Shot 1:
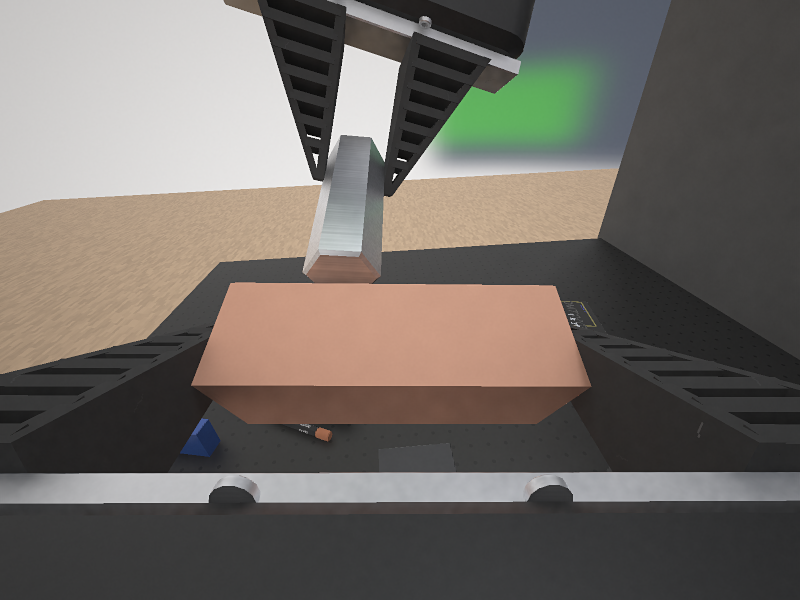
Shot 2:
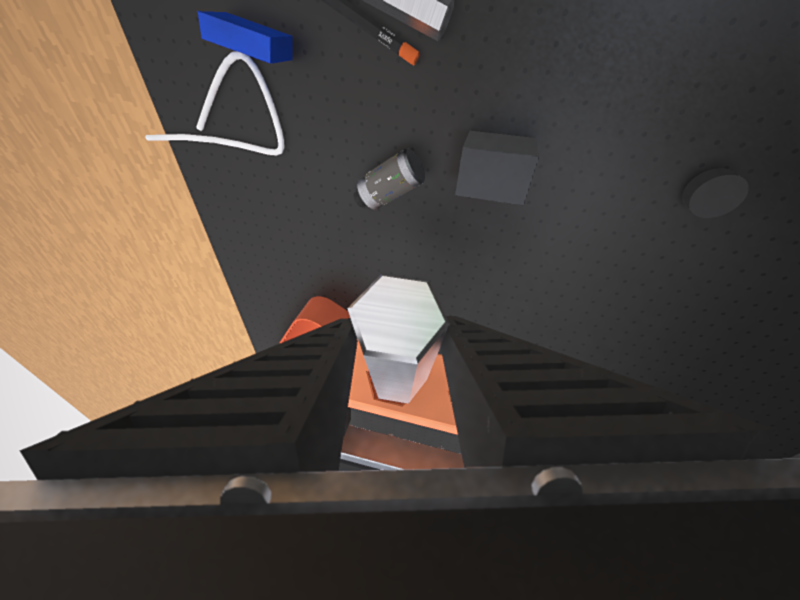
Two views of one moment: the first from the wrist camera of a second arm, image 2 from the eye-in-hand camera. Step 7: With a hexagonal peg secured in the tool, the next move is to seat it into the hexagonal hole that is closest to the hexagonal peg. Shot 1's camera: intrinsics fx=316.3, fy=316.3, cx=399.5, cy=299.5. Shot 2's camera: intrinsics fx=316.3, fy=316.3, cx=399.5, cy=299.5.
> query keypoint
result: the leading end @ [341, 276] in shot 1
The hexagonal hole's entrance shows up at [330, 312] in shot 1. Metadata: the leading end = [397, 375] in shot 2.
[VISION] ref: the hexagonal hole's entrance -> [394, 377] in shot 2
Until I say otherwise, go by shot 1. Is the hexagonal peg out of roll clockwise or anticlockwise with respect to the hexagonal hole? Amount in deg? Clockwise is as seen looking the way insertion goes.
4 degrees anticlockwise
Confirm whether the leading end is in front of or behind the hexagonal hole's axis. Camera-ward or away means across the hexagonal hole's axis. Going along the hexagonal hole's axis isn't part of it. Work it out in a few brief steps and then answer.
Leading end at [341, 276], hexagonal hole at [330, 312]
Gap along the axis ≈ 14.0 mm
Pushed straight in, it lands at [337, 310]
Its miss has a component of 3.1 px toward the viewer
Scale that way ≈ 1.65 px/mm
Offset = 3.1 / 1.65 = 1.9 mm
=> In front
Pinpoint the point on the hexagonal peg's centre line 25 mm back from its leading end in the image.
[348, 227]
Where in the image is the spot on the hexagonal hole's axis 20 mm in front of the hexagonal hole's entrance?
[337, 266]
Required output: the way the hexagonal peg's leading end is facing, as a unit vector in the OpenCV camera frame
[0.01, 0.82, -0.58]
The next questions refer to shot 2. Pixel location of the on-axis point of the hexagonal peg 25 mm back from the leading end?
[397, 361]
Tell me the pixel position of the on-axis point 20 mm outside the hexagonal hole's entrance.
[393, 368]
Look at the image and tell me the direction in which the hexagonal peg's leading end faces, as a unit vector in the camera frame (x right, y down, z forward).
[-0.01, 0.43, 0.90]
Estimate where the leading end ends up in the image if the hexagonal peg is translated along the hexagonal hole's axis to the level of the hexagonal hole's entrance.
[397, 381]
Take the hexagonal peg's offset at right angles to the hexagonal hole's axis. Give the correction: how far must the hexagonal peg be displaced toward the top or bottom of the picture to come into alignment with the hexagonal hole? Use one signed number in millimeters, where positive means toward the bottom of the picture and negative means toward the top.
-1.9 mm
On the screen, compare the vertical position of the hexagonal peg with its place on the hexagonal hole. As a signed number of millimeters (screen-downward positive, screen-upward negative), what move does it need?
-1.9 mm
